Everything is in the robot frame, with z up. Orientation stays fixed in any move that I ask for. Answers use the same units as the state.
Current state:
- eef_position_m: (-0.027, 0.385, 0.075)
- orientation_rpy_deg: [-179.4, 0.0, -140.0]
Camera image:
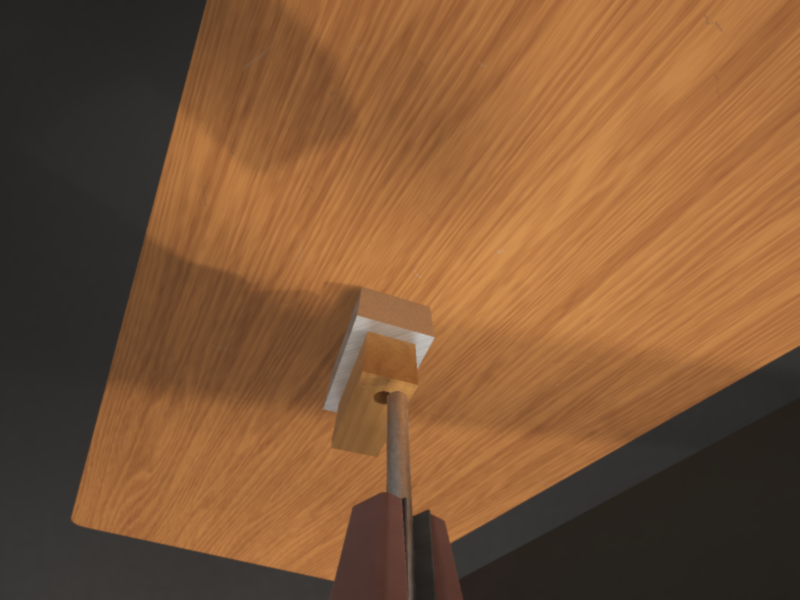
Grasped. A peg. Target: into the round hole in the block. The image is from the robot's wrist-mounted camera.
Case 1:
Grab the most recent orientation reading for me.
[-179.4, 0.0, -140.0]
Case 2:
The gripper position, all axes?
(-0.027, 0.385, 0.075)
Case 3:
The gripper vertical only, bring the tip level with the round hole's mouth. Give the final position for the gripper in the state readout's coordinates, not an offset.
(-0.027, 0.385, 0.069)
